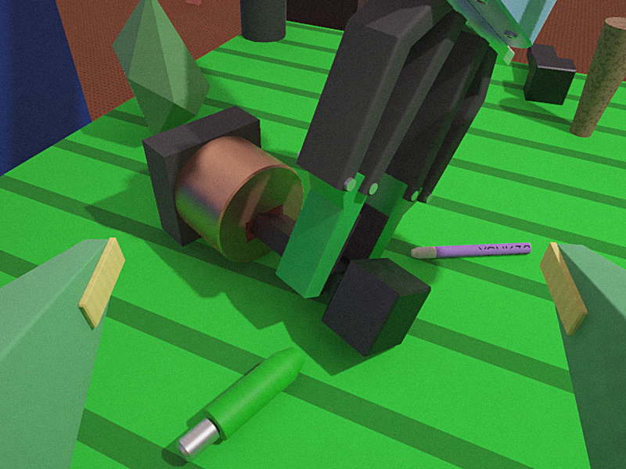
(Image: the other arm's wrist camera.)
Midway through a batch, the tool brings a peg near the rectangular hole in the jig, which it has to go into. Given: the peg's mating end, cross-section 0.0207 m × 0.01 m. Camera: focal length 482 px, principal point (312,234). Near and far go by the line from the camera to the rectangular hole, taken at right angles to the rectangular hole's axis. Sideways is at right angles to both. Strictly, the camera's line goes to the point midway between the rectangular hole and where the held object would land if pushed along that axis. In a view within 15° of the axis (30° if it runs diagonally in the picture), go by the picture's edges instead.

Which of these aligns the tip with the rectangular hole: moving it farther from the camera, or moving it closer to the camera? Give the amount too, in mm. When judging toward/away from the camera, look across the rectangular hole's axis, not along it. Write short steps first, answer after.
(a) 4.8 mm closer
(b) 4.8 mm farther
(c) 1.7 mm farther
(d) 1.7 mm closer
Tip at (268,222), rectangular hole at (264,223)
Gap along the axis ≈ 0.1 mm
Pushed straight in, it lands at (268,222)
Its miss has a component of 2.2 px farther from the camera
Scale that way ≈ 1.27 px/mm
Offset = 2.2 / 1.27 = 1.7 mm
Answer: d

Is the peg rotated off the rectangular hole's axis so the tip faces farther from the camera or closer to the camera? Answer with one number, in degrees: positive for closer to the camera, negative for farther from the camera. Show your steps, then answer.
Tip at (268,222)
50 mm back along its center line: (343,279)
If it were straight, that would be at (343,279)
The difference has a component of 0.0 px farther from the camera
At about 1.04 px/mm, that's 0.0 / 1.04 = 0.0 mm
Its rear end leans asin(0.0 / 50) = 0° that way
Answer: 0

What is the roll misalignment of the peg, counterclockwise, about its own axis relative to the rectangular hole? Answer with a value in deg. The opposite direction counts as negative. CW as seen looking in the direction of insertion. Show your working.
Across its tip, its midline runs from (264,231) to (272,213)
Matched to the rectangular hole, that would run from (268,230) to (267,214)
So it's rolled about 31° clockwise
Answer: -31

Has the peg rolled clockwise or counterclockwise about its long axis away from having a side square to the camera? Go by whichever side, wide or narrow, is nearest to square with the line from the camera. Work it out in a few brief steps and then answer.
Across its tip, its midline runs from (264,231) to (272,213)
Square to the camera, that would run from (261,231) to (274,214)
So it's rolled about 23° counterclockwise
Answer: counterclockwise

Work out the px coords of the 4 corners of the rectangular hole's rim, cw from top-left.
(246,224), (281,205), (281,222), (247,240)

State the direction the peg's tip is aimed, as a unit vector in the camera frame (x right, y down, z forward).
[-0.69, -0.49, 0.53]

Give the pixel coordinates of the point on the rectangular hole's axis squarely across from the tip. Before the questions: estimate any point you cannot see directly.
(265,223)

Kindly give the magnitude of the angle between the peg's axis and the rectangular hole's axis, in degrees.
0°
